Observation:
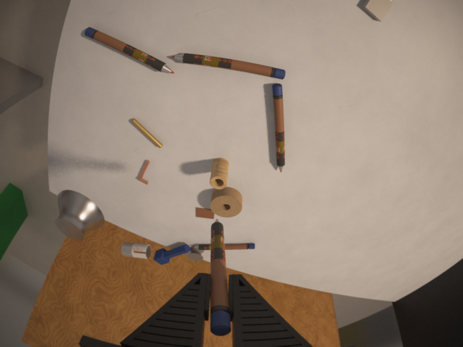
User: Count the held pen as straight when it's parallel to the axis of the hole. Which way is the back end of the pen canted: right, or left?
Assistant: It's canted right.
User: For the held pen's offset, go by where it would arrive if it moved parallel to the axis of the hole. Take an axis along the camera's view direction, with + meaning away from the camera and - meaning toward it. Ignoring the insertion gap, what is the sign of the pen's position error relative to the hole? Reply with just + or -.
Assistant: -
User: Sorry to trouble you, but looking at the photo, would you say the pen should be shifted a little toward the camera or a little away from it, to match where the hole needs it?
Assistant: away
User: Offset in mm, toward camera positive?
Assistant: 14.4 mm
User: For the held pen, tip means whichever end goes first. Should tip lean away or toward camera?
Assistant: toward
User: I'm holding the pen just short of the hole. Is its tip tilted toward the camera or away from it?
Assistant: Away from the camera.
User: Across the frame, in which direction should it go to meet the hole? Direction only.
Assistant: left
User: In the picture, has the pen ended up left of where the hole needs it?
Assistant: No
